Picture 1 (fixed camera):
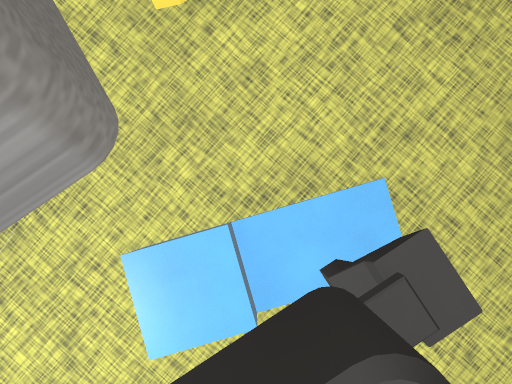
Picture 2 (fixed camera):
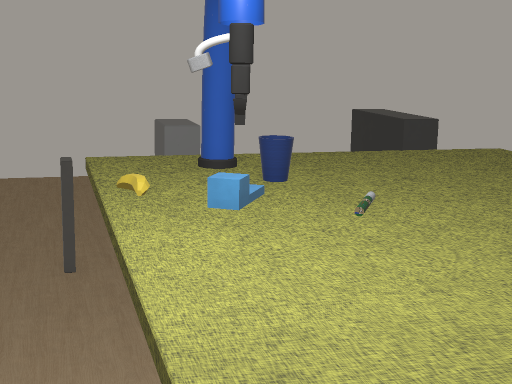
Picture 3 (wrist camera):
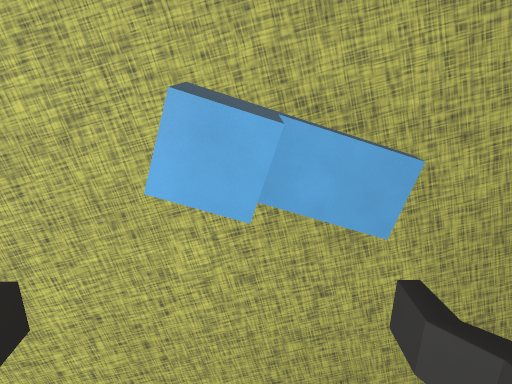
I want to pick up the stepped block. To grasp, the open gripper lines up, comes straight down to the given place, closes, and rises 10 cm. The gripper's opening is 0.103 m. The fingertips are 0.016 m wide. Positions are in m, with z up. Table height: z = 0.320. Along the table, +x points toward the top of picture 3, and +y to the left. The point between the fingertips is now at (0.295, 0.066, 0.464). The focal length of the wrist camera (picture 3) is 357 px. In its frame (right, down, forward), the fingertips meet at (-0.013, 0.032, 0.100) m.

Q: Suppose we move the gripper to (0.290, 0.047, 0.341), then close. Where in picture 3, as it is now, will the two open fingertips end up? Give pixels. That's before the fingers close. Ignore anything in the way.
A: (176, 183) and (345, 183)

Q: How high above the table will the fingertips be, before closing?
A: 0.021 m

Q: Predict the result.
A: A finger hits the stepped block on the way in.

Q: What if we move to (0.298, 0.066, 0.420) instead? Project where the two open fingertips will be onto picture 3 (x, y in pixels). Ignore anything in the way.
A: (88, 230) and (351, 229)

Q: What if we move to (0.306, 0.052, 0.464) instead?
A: (68, 271) and (449, 270)

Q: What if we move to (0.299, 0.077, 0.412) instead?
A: (69, 219) and (320, 219)
